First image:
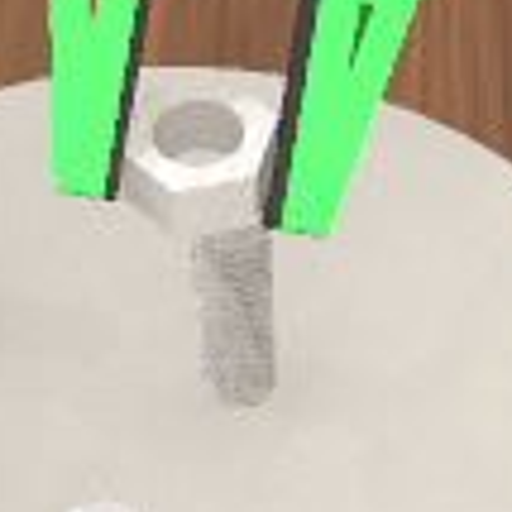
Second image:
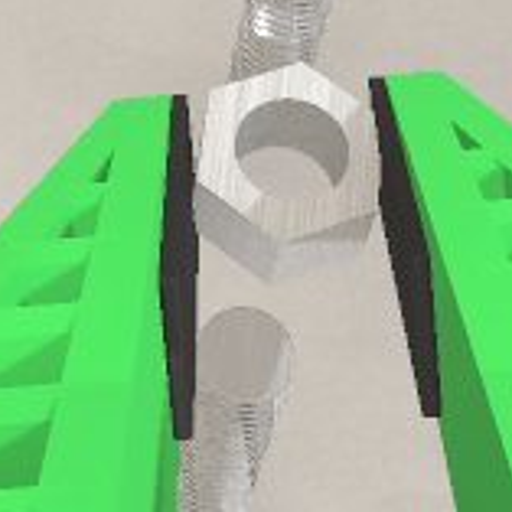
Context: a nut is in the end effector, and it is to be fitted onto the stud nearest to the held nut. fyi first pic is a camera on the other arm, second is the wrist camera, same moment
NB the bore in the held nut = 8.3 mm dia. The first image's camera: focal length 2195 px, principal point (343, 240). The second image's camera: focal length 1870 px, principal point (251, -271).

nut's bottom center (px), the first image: (201, 183)
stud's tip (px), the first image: (228, 218)
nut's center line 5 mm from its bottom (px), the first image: (199, 146)
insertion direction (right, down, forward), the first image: [0.01, 0.65, 0.76]
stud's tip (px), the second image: (246, 353)
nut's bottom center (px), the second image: (279, 196)
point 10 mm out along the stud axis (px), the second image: (264, 292)
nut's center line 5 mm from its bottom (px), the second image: (288, 161)
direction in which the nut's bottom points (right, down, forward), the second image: [-0.12, 0.68, 0.73]
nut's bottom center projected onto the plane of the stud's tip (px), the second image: (257, 274)
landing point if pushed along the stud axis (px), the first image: (208, 268)
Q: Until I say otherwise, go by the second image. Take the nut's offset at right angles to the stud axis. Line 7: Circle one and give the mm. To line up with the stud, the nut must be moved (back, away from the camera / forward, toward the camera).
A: Forward, toward the camera, 6.5 mm
